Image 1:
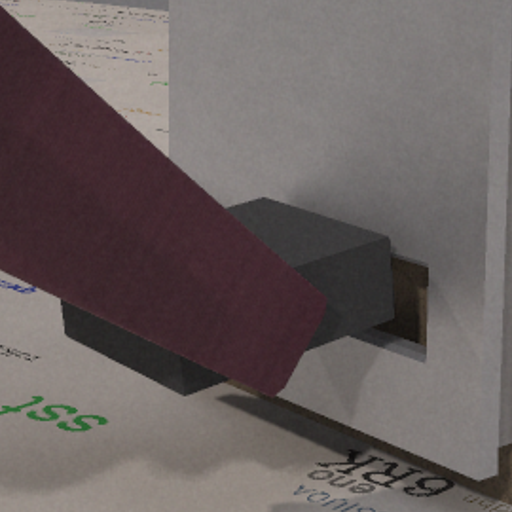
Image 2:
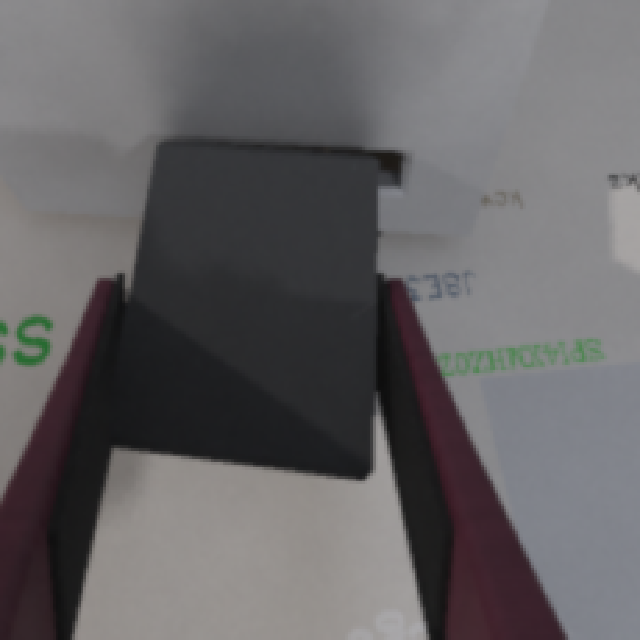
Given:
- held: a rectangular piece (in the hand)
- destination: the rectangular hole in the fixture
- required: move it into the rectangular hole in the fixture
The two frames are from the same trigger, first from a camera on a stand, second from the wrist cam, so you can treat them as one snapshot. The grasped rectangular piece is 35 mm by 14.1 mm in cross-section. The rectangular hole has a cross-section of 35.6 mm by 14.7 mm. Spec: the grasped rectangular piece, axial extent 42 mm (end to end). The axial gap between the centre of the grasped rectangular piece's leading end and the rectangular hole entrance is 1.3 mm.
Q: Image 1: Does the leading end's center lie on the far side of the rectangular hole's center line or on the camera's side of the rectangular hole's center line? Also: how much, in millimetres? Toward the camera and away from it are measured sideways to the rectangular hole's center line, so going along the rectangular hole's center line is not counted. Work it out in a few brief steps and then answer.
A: Image 1: leading end at [332, 253], rectangular hole at [353, 290]
Image 2: leading end at [269, 160], rectangular hole at [297, 170]
Let g be the gap along the axis, d the offset away from image 1's camera, and s the offset downward in image 1
s ≈ -6.8 mm
In image 1 it looks 2.3 mm out along the axis: 0.79 g + 0.61 d + 0.01 s = 2.3
In image 2 it looks -4.6 mm across the axis (right is positive): -0.92 d + 0.38 s = -4.6
Solving: g = 1.3 mm, d = 2.2 mm
Final answer: 2.2 mm to the far side
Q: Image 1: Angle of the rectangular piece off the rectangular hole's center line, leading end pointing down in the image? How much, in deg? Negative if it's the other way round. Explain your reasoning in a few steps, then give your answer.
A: Leading end at [332, 253]
30 mm back along its center line: [179, 303]
If it were straight, that would be at [181, 280]
The difference has a component of 21.9 px down in the image
At about 6.36 px/mm, that's 21.9 / 6.36 = 3.4 mm
Its tail end leans asin(3.4 / 30) = 7° that way, so its leading end points up in the image
Final answer: -7
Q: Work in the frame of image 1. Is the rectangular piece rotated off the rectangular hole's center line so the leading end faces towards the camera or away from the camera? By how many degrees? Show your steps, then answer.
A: If it were straight, the rectangular piece would be seen about 53° from end-on
It's seen about 57° from end-on
Its tail end leans 57 - 53 = 4° away from the camera, so its leading end points towards the camera
Final answer: 4° towards
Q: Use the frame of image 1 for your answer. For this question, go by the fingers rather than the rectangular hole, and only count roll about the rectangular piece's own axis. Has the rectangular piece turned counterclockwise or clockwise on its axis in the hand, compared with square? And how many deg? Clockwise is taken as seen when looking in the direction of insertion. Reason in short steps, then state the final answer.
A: Across its leading end, its midline runs from [329, 220] to [335, 285]
Square in the fingers, that would run from [331, 221] to [333, 284]
So it's rolled about 5° counterclockwise
Final answer: 5° counterclockwise
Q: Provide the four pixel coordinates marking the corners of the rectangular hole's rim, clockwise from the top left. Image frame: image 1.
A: [290, 229], [424, 268], [422, 356], [289, 309]
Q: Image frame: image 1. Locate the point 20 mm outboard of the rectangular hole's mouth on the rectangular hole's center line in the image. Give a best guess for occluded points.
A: [256, 309]
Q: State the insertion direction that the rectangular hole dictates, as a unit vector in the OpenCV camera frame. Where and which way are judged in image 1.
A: [0.70, -0.09, 0.70]
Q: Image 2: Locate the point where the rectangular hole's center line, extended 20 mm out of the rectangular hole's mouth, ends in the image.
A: [290, 291]
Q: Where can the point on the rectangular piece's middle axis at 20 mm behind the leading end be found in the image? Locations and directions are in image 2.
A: [256, 289]
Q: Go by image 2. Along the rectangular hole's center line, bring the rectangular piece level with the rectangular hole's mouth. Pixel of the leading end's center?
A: [270, 153]
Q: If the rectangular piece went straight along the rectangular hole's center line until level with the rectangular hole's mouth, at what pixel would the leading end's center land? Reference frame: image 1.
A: [338, 252]
